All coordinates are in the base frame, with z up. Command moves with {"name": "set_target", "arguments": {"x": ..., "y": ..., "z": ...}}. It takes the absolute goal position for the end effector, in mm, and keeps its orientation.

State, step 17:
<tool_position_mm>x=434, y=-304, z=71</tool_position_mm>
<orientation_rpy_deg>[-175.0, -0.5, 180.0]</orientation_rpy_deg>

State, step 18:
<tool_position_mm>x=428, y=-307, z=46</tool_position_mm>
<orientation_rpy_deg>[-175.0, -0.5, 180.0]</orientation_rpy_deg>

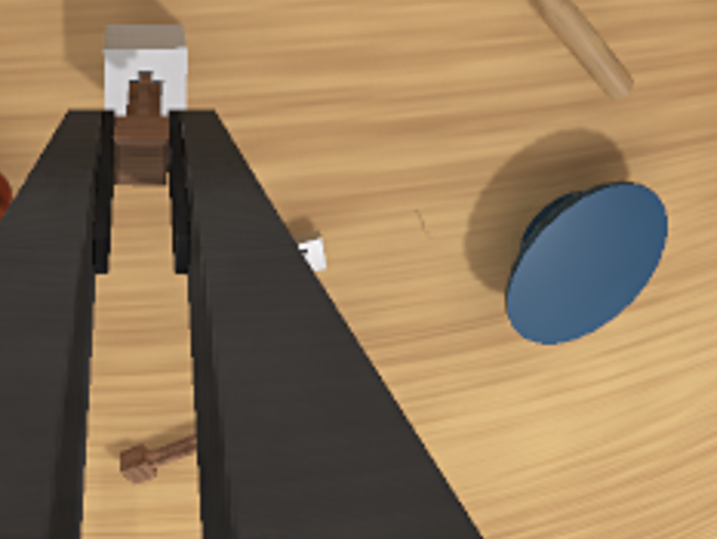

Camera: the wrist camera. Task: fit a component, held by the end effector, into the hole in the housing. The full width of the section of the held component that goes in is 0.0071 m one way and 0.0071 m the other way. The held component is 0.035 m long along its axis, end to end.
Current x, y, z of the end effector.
x=428, y=-307, z=46

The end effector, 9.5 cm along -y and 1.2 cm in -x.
{"name": "set_target", "arguments": {"x": 416, "y": -402, "z": 46}}

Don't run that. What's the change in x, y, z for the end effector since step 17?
x=-6, y=-3, z=-25
